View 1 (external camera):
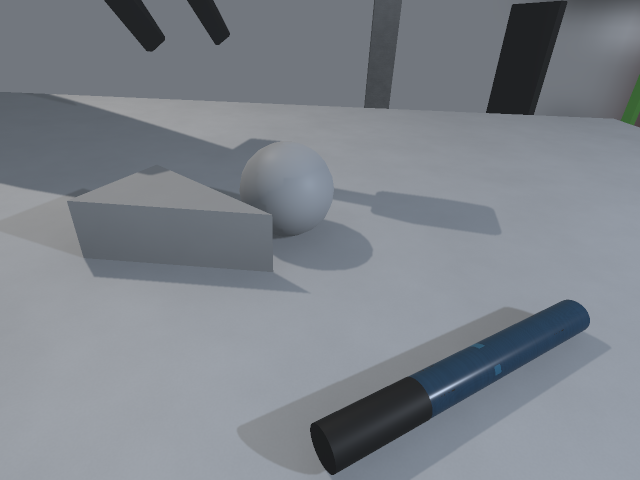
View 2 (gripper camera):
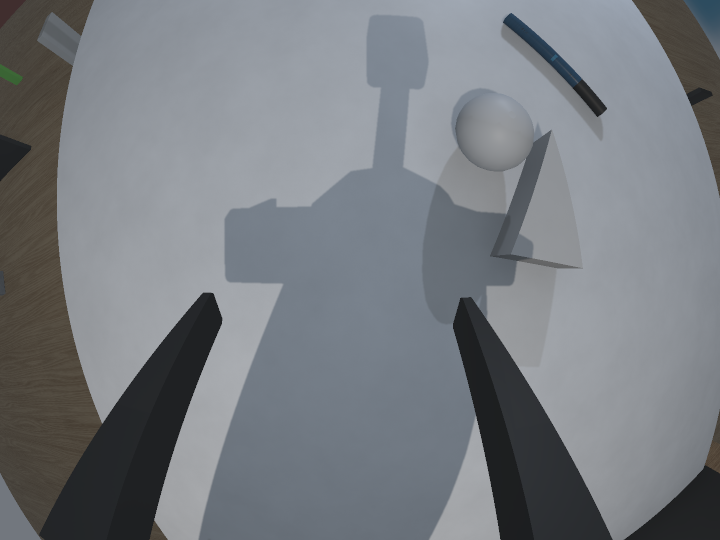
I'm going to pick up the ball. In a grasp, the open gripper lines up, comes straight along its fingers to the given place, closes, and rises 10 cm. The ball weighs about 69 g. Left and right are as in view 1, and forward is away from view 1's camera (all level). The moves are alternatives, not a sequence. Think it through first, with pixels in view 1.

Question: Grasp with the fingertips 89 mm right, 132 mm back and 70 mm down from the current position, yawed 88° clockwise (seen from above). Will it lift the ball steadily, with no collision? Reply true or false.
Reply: Open fingertips: [215, 171] and [367, 189]
Their height above the table: 34 mm
Way in: clear.
The fingers overlap it by 24 mm from their tips.
Width at the pads: 58 mm
Once gripped, the pads press on it about 15° from head-on.
Weight: about 69 g
Center of mass: [287, 189]
The pads can hold that.
Answer: true

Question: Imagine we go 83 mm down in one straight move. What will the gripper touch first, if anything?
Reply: Path of the gripper's tip: [194, 43] to [204, 139]
Height above the table: 105 mm to 22 mm
Nothing is in the way.
Answer: Nothing
